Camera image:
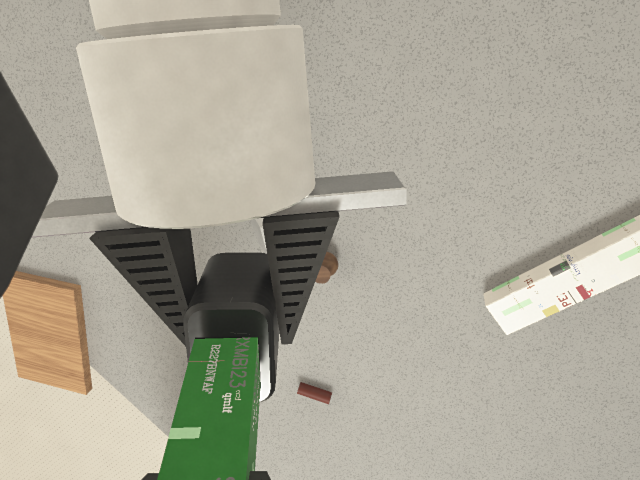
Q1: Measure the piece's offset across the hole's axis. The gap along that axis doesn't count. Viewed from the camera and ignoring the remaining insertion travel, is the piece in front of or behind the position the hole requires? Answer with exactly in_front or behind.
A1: in_front

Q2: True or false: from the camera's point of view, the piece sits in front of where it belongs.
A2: True

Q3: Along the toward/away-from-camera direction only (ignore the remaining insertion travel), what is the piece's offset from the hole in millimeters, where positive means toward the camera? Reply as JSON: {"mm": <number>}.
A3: {"mm": 5.1}

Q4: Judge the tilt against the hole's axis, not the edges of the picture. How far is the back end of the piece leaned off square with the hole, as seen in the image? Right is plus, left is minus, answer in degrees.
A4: 3°

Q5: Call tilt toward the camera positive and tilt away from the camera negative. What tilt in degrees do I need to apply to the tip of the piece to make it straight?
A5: -5°
